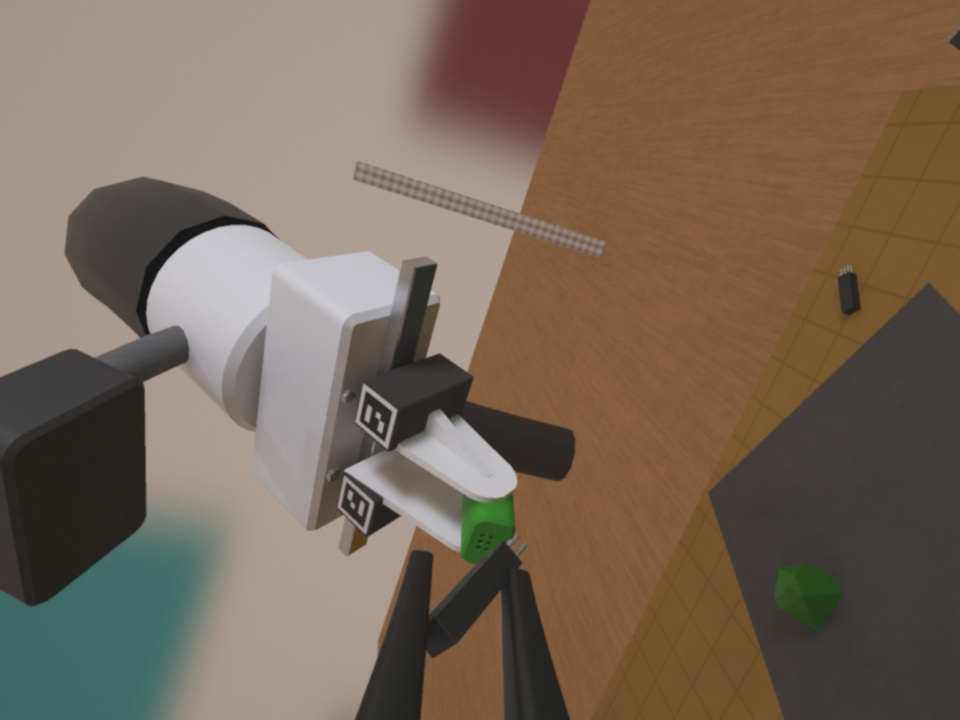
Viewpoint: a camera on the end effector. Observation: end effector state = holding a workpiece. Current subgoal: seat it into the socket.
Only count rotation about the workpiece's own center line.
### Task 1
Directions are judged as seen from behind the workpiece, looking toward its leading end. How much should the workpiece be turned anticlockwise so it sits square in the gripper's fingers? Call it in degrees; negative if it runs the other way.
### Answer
+23
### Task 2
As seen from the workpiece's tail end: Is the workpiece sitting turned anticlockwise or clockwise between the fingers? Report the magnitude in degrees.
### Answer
23 degrees clockwise
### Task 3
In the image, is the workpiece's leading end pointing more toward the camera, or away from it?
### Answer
Away
